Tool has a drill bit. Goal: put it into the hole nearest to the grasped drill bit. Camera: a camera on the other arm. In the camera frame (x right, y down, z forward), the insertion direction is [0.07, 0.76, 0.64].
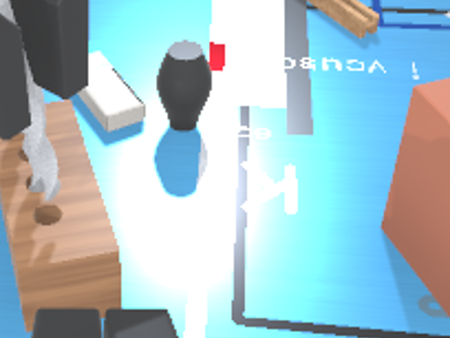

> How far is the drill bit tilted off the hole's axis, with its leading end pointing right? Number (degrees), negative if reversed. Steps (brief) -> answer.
Leading end at (52, 191)
20 mm back along its center line: (38, 146)
If it were straight, that would be at (48, 138)
The difference has a component of 10.2 px left
At about 3.61 px/mm, that's 10.2 / 3.61 = 2.8 mm
Its top leans asin(2.8 / 20) = 8° that way, so its leading end points right
So: 8

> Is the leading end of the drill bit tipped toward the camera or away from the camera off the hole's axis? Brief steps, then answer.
Leading end at (52, 191)
20 mm back along its center line: (38, 146)
If it were straight, that would be at (48, 138)
The difference has a component of 5.4 px toward the camera
At about 2.33 px/mm, that's 5.4 / 2.33 = 2.3 mm
Its top leans asin(2.3 / 20) = 7° that way, so its leading end points away from the camera
So: Away

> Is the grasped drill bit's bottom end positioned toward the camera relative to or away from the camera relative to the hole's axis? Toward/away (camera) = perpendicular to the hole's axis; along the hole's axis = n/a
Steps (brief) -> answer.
Leading end at (52, 191), hole at (47, 214)
Gap along the axis ≈ 11.0 mm
Pushed straight in, it lands at (55, 217)
Its miss has a component of 4.2 px toward the camera
Scale that way ≈ 2.36 px/mm
Offset = 4.2 / 2.36 = 1.8 mm
So: Toward

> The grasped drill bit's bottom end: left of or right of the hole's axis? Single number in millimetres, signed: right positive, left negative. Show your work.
Leading end at (52, 191), hole at (47, 214)
Gap along the axis ≈ 11.0 mm
Pushed straight in, it lands at (55, 217)
Its miss has a component of 7.6 px right
Scale that way ≈ 3.33 px/mm
Offset = 7.6 / 3.33 = 2.3 mm
So: 2.3

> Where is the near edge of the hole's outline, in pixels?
(48, 224)

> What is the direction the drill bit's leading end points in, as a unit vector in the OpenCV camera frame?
[0.20, 0.66, 0.72]

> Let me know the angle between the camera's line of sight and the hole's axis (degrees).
45°
